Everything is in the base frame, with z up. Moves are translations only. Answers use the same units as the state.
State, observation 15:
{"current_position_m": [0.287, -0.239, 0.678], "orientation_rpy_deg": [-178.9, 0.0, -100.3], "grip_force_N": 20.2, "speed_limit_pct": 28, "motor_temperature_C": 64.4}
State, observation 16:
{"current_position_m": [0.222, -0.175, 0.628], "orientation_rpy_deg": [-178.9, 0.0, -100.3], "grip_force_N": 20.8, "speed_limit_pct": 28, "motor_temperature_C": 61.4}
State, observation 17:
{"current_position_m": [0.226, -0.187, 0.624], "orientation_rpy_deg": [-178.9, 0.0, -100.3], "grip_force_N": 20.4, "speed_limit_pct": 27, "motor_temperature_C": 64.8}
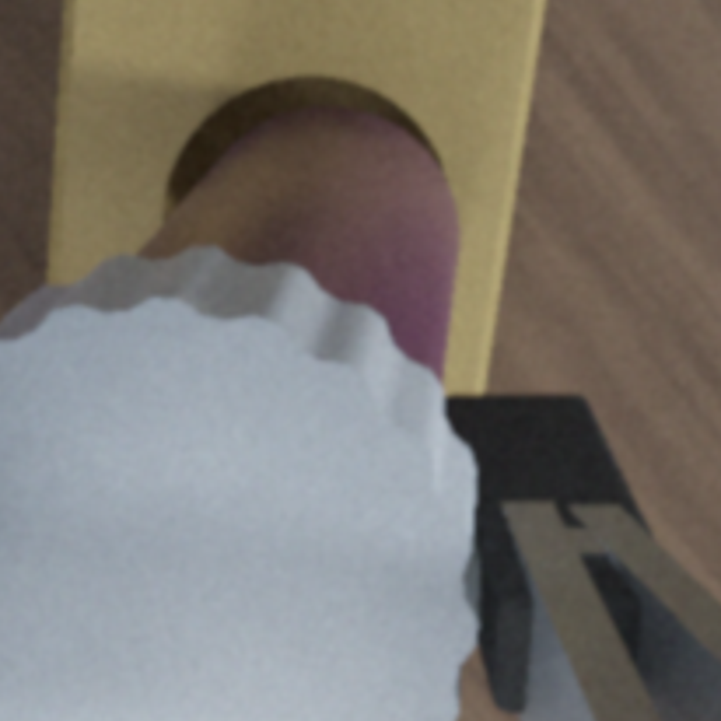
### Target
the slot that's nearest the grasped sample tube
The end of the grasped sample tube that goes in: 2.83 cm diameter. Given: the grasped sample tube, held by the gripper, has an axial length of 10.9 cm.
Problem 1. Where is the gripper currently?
[0.226, -0.187, 0.624]

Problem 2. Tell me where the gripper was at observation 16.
[0.222, -0.175, 0.628]
